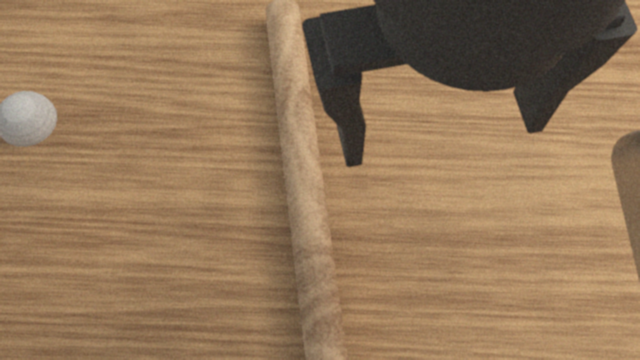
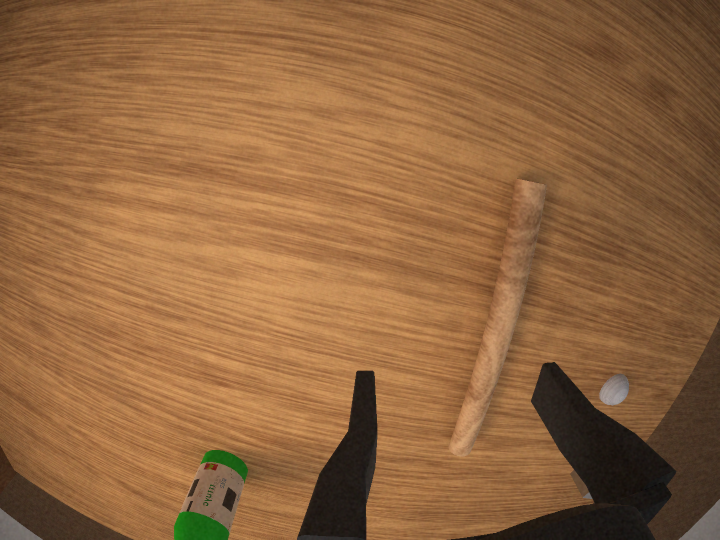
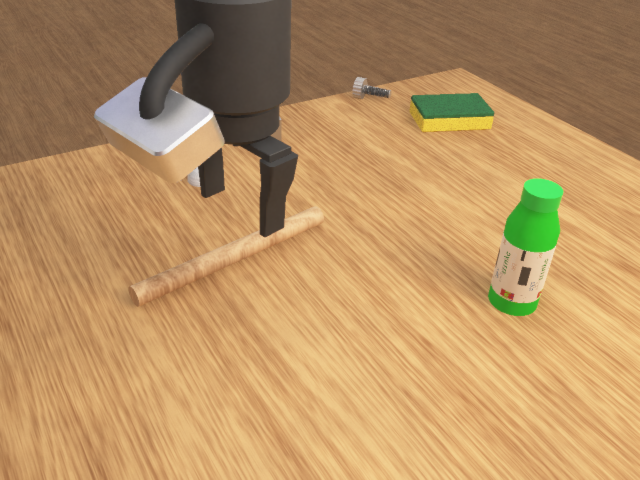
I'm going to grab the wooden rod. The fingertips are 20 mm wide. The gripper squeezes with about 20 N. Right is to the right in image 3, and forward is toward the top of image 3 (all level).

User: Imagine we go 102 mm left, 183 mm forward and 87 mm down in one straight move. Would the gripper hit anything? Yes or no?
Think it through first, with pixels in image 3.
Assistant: Path of the gripper's tip: [241, 210] to [164, 180]
Height above the table: 93 mm to 6 mm
Nothing is in the way.
Answer: No
